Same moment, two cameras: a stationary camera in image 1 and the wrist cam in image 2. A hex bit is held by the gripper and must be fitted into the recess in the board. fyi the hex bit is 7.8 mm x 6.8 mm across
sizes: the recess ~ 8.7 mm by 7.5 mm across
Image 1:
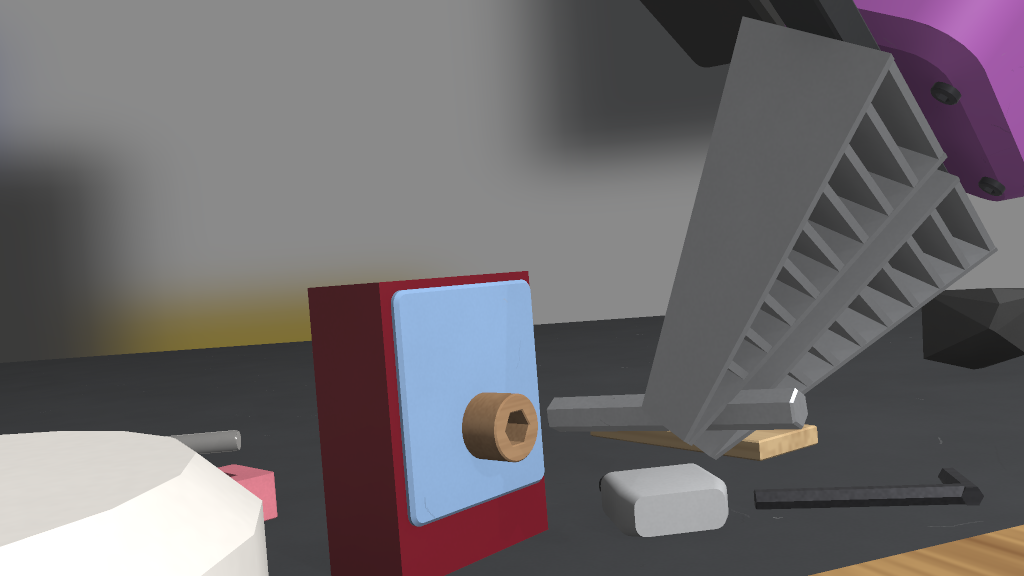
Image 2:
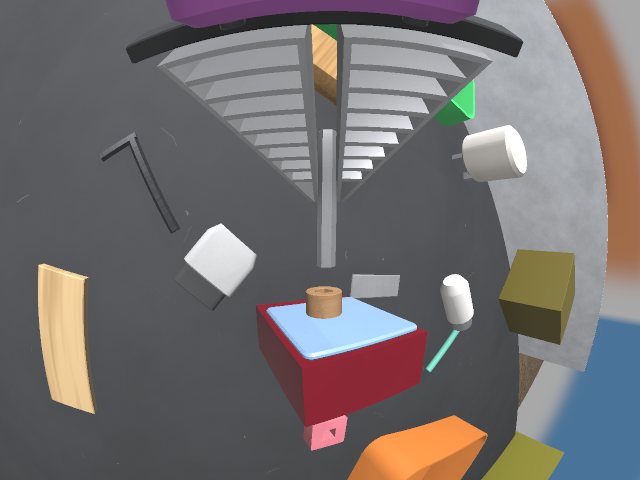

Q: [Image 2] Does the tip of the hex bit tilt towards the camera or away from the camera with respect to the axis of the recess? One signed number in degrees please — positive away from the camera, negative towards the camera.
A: 3.3
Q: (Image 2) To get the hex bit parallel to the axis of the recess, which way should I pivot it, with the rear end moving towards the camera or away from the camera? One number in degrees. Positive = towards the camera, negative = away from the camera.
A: -3.3
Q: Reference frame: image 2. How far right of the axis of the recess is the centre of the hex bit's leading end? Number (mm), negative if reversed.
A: 1.1
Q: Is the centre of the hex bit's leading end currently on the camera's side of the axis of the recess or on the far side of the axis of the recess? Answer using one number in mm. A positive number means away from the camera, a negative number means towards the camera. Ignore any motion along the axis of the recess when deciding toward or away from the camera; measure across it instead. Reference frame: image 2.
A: -3.3
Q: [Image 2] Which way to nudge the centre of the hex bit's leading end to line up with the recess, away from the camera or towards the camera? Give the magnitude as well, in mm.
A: 3.3 mm away
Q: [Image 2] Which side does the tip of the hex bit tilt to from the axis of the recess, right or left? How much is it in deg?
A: 1.4° left
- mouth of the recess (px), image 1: (517, 427)
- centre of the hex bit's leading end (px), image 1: (555, 414)
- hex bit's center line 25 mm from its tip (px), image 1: (650, 412)
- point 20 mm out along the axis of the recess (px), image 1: (588, 432)
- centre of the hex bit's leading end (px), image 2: (326, 267)
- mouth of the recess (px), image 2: (323, 290)
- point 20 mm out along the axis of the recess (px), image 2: (323, 244)
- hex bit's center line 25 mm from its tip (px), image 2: (326, 206)
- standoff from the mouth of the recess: 10.9 mm
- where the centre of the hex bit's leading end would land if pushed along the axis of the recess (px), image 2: (326, 292)
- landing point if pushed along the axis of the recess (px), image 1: (518, 412)
